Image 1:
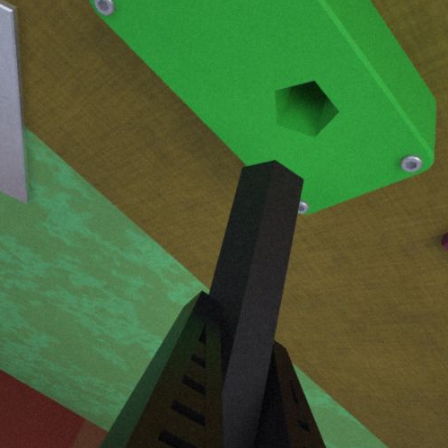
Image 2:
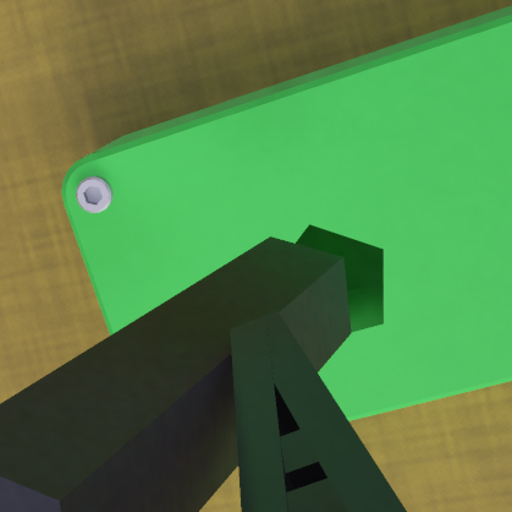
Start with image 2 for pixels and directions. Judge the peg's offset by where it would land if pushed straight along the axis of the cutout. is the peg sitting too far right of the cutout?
no
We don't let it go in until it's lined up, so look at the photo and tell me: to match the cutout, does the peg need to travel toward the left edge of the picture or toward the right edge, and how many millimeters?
Toward the right edge, 3.2 mm
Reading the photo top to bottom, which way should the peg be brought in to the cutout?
Toward the bottom
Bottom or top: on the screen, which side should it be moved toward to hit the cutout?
bottom
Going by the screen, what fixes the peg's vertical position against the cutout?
Bring it lower
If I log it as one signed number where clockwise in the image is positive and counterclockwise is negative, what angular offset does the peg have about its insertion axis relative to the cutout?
-6°
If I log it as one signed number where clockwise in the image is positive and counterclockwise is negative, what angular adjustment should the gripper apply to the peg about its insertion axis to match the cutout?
6°
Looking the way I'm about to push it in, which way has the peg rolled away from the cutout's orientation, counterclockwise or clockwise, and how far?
Counterclockwise, 6°.
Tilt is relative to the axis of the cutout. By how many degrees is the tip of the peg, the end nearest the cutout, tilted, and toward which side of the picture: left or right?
12° to the right
